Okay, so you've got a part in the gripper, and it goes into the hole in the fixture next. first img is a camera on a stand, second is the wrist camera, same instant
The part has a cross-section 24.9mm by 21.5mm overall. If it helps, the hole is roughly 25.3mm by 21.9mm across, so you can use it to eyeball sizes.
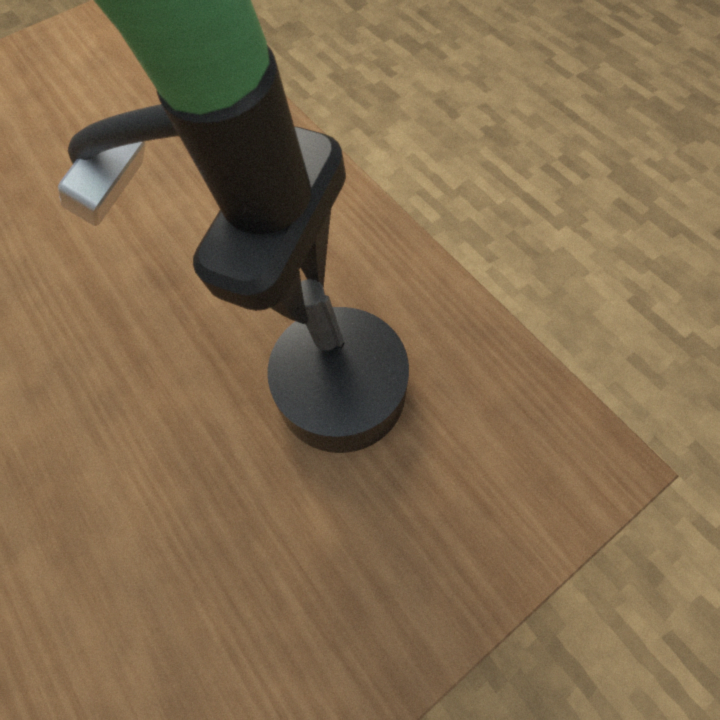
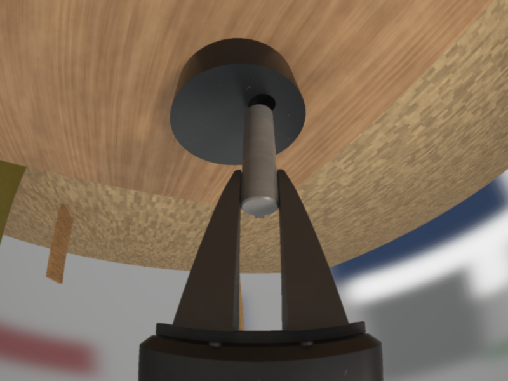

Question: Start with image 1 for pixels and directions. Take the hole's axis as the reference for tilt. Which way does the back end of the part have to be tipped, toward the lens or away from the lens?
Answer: Away from the lens
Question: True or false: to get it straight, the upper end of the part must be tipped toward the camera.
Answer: False
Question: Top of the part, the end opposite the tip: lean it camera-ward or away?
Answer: Away
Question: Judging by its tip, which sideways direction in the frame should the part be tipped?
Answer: Left
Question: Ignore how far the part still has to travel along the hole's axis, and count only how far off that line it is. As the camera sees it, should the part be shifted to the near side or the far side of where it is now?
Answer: the far side
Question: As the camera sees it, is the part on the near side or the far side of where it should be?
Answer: the near side
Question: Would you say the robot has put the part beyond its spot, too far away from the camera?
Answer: No
